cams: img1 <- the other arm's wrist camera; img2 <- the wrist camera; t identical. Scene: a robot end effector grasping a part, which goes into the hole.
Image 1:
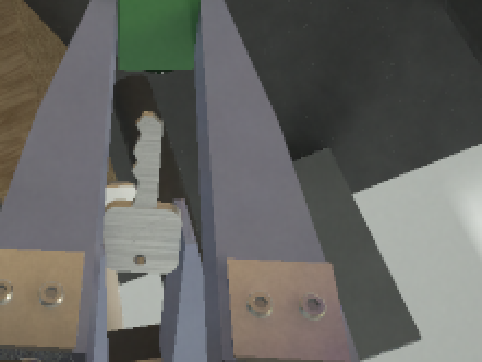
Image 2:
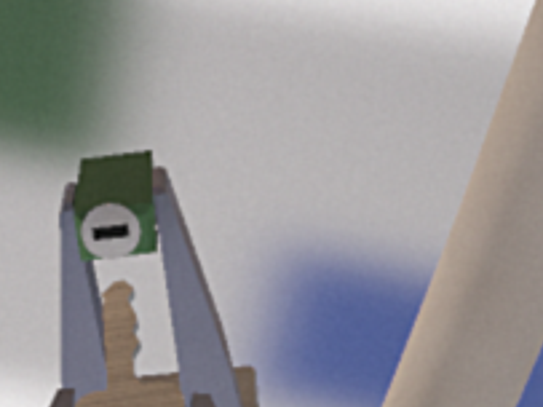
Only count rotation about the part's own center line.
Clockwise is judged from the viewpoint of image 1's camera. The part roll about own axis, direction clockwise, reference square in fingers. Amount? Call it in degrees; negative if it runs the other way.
+12
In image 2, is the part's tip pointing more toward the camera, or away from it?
Away
